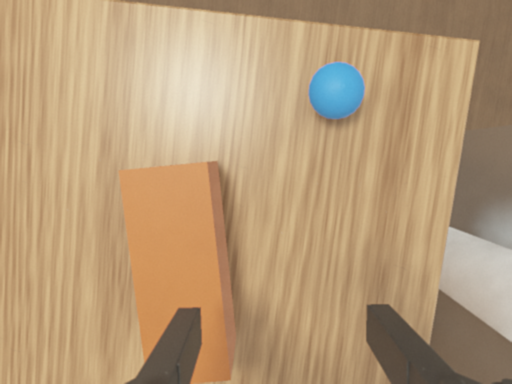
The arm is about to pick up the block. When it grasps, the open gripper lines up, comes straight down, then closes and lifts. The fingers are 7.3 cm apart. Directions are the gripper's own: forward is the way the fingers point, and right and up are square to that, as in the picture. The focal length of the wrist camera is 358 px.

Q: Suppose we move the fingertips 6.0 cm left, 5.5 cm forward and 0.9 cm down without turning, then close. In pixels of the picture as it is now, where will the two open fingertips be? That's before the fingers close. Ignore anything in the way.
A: [116, 298] and [238, 296]

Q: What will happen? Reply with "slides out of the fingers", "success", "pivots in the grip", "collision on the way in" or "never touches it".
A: never touches it

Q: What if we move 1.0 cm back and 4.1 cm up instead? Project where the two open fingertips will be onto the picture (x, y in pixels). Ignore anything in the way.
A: [194, 240] and [374, 237]

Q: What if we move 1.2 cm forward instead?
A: [205, 313] and [358, 310]
